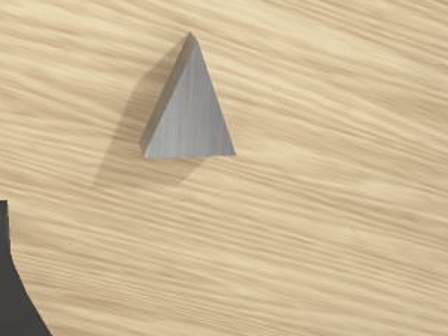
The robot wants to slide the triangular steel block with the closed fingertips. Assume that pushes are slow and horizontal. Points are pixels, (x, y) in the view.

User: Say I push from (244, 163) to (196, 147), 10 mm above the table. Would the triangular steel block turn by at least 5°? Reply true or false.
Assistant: false
